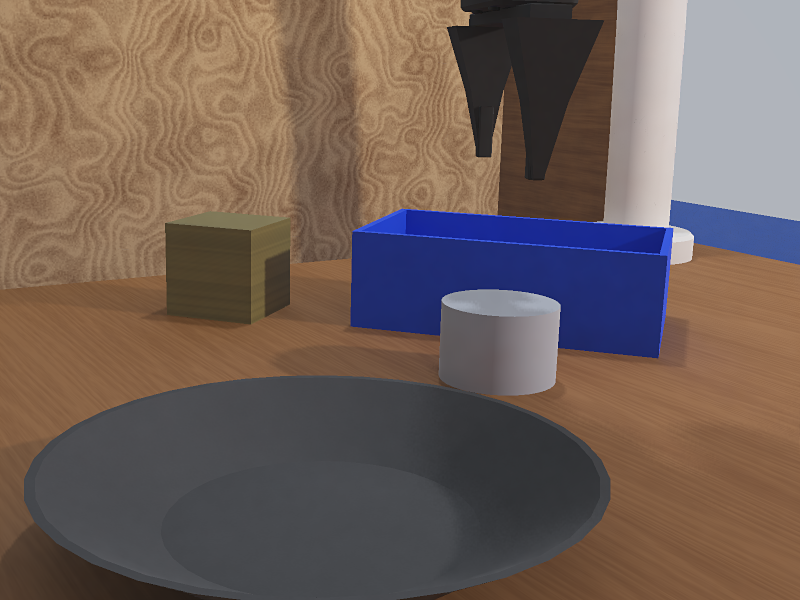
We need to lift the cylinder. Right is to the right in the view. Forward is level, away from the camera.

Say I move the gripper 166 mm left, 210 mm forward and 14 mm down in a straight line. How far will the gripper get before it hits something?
All the way
